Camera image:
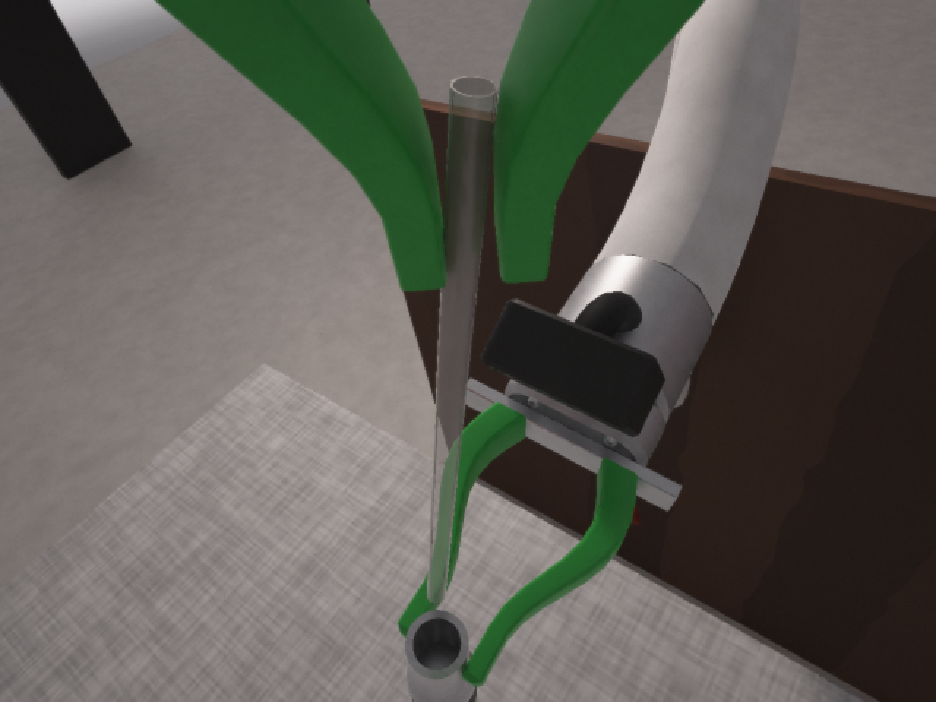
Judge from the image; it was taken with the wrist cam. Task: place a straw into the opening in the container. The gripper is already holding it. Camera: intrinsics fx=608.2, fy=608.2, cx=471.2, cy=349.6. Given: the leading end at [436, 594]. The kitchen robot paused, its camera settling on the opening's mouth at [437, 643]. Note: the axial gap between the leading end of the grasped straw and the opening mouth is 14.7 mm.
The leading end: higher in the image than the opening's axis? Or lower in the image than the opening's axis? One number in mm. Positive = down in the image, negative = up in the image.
-11
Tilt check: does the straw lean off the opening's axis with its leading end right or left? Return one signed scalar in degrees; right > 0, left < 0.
-4
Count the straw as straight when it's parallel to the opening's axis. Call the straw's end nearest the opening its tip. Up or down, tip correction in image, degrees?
Up 4°
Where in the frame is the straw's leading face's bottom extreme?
[435, 603]
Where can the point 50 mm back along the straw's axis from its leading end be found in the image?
[441, 518]
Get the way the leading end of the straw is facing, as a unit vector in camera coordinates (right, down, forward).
[-0.07, 0.68, 0.73]
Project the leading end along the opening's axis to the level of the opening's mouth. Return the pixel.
[438, 608]
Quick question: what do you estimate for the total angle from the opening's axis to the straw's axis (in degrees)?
6°
